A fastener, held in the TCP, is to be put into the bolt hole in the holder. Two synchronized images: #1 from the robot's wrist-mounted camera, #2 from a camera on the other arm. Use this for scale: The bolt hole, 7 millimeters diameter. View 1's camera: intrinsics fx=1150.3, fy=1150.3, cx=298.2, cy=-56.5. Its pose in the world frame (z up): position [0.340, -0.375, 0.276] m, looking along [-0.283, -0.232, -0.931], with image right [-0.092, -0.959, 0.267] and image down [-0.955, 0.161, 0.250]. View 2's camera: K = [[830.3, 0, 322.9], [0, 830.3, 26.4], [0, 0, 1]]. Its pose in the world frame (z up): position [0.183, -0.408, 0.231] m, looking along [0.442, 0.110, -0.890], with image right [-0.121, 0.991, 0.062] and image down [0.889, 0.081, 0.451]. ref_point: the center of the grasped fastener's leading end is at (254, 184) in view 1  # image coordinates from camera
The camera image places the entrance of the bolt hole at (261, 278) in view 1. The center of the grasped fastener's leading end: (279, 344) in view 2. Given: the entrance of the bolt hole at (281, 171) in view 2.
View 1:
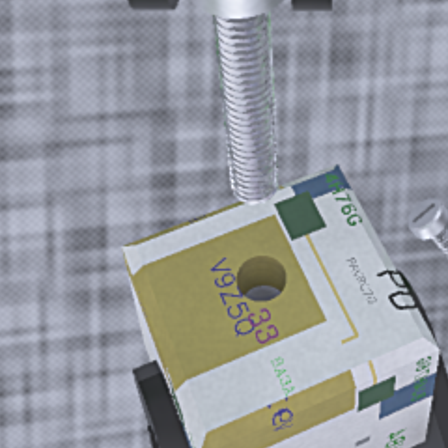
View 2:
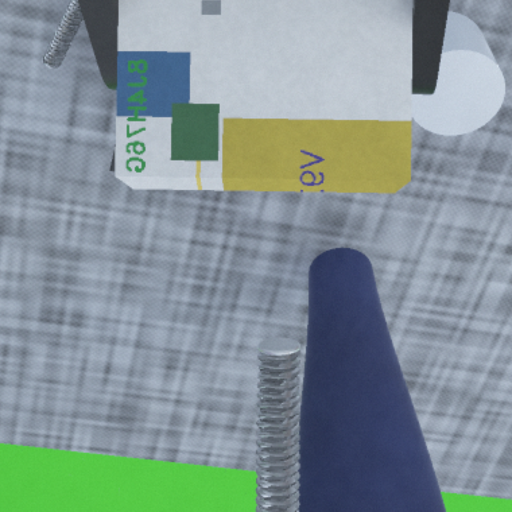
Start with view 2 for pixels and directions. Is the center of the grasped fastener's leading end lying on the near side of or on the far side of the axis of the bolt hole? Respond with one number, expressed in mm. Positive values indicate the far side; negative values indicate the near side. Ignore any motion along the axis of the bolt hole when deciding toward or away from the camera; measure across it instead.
0.0
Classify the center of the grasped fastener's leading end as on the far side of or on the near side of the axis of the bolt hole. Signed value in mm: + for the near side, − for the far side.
0.0
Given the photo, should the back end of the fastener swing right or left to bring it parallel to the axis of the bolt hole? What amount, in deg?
left, 0.3 deg
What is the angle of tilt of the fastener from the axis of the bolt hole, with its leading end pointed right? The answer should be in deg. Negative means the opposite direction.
-0.3
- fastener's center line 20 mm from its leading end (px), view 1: (247, 85)
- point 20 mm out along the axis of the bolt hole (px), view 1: (256, 199)
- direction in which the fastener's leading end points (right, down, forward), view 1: [0.02, 0.70, 0.72]
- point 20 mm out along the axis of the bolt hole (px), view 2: (279, 319)
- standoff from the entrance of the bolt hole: 23.3 mm
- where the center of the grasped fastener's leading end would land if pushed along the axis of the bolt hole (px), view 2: (281, 171)
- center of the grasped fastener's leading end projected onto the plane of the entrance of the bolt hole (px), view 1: (261, 278)
